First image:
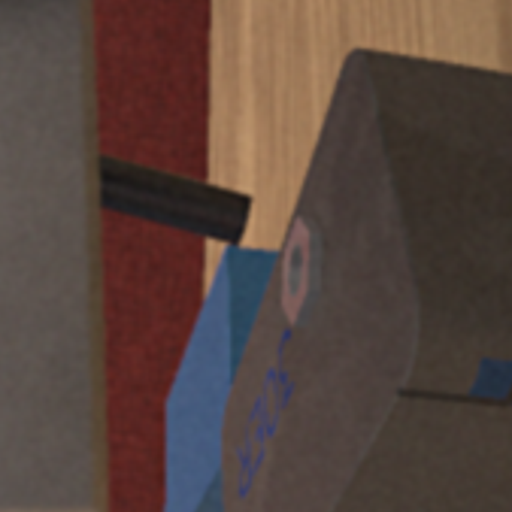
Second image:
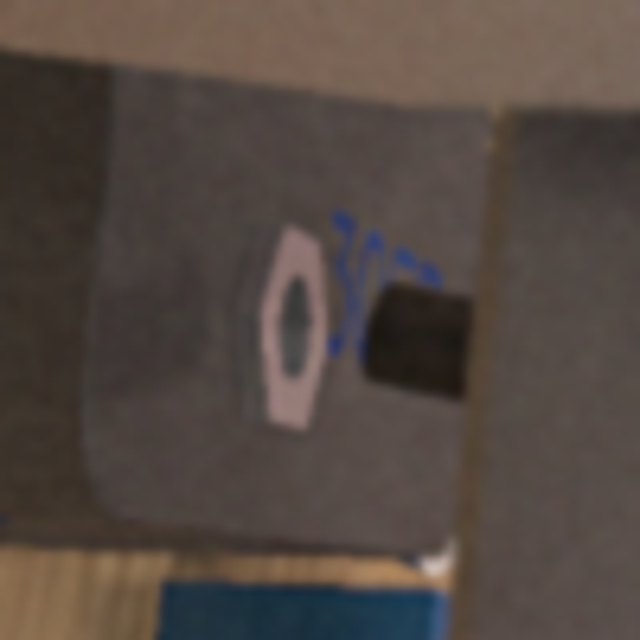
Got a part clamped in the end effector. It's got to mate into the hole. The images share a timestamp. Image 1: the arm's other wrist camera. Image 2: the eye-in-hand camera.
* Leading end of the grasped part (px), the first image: (245,221)
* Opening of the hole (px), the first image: (295,270)
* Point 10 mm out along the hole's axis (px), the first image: (217,262)
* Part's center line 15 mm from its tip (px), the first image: (125,187)
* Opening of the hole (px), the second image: (295,329)
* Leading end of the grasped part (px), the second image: (383,332)
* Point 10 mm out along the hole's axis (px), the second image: (446,331)
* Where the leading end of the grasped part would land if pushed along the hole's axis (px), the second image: (260,330)
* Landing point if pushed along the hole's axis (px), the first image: (307,228)
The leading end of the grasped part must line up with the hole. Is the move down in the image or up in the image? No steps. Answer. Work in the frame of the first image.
Down
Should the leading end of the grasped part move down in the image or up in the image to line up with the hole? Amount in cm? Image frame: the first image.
Down, 0.54 cm
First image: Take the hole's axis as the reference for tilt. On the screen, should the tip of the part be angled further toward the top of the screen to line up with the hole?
Yes
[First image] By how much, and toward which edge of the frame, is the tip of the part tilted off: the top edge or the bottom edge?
10° toward the bottom edge
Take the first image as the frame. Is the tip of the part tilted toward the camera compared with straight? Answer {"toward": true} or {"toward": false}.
{"toward": true}
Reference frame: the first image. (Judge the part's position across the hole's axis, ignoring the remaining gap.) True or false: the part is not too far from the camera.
True
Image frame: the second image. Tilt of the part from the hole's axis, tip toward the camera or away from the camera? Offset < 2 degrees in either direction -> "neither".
Away
